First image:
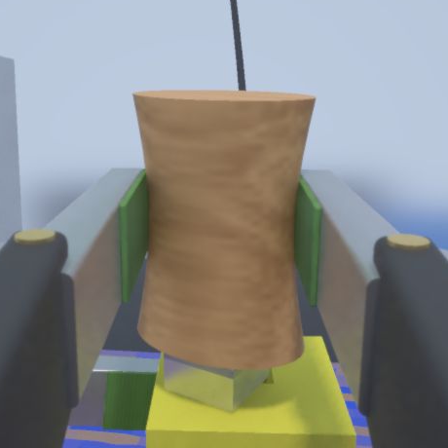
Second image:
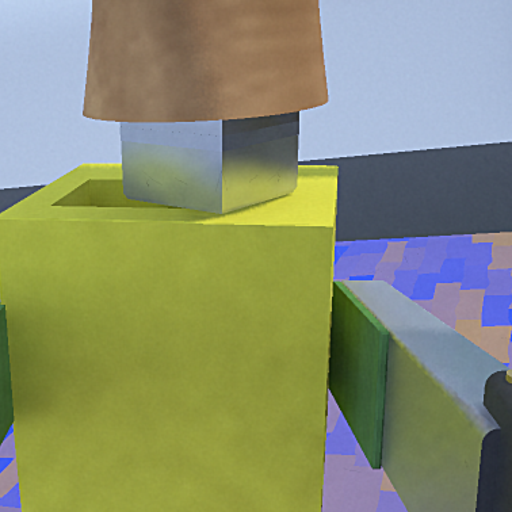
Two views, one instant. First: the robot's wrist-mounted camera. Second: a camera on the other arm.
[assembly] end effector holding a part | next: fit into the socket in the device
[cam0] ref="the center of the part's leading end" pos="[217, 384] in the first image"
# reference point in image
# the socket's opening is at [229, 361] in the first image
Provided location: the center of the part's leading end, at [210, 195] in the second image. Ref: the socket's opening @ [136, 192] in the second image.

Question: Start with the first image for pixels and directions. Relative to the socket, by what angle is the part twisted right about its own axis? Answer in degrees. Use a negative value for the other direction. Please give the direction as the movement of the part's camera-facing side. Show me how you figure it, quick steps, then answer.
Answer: Across its tip, its midline runs from [186, 374] to [249, 394]
Matched to the socket, that would run from [181, 383] to [253, 385]
So it's rolled about 30° left
Answer: -30

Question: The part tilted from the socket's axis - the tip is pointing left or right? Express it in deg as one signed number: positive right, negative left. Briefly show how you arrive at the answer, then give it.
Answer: Tip at [217, 384]
50 mm back along its center line: [220, 157]
If it were straight, that would be at [220, 157]
The difference has a component of 0.0 px left
At about 5.02 px/mm, that's 0.0 / 5.02 = 0.0 mm
Its rear end leans asin(0.0 / 50) = 0° that way
Answer: 0

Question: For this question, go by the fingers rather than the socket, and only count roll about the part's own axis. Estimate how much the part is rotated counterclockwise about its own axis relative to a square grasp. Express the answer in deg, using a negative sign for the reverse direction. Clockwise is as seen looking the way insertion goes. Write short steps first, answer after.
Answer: Across its tip, its midline runs from [186, 374] to [249, 394]
Square in the fingers, that would run from [181, 383] to [253, 385]
So it's rolled about 30° clockwise
Answer: -30

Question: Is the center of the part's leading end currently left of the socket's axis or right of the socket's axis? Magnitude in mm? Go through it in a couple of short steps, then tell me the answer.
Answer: Tip at [217, 384], socket at [229, 361]
Gap along the axis ≈ 0.3 mm
Pushed straight in, it lands at [217, 385]
Its miss has a component of 12.2 px left
Scale that way ≈ 4.42 px/mm
Offset = 12.2 / 4.42 = 2.8 mm
Answer: left, 2.8 mm

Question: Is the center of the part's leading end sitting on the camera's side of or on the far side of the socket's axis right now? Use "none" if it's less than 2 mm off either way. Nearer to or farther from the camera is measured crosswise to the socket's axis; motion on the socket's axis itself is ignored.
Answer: camera's side

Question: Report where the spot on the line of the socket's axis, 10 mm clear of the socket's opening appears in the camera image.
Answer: [230, 322]

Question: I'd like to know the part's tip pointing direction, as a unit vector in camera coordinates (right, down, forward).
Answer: [0.00, 0.97, 0.23]

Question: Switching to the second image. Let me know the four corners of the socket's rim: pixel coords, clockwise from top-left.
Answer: [49, 206], [89, 179], [213, 180], [191, 208]

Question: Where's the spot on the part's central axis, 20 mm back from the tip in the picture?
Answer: [209, 39]

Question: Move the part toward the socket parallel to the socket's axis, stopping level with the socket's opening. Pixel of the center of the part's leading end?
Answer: [211, 198]

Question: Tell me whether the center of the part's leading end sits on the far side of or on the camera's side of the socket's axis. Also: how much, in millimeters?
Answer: camera's side, 5.0 mm
